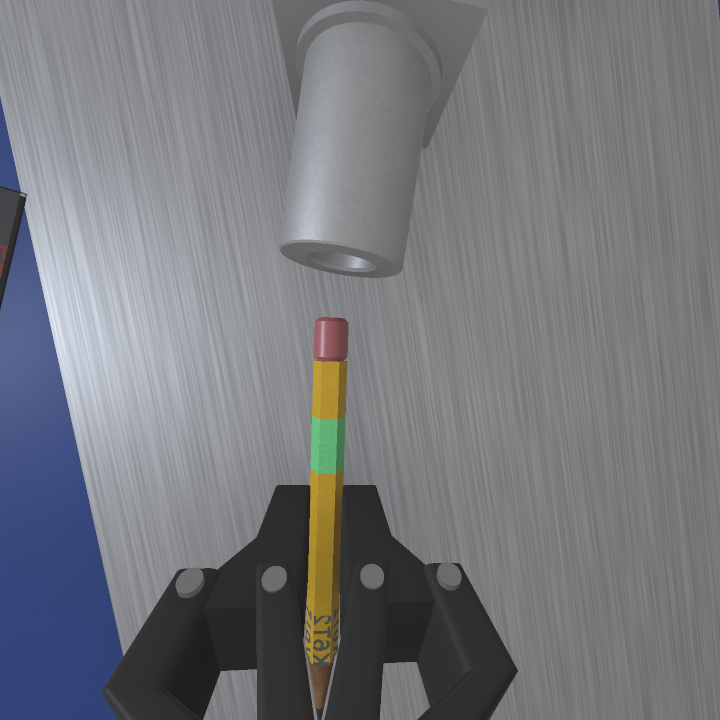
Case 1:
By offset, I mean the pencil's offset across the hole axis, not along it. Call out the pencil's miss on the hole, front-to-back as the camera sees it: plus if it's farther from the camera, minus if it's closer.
+8 mm
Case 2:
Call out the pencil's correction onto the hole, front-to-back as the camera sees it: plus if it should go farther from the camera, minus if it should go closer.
-8 mm
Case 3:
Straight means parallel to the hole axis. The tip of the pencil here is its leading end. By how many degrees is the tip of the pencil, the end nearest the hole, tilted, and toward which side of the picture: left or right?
6.7° to the left
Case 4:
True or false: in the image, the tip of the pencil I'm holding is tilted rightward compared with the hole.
False
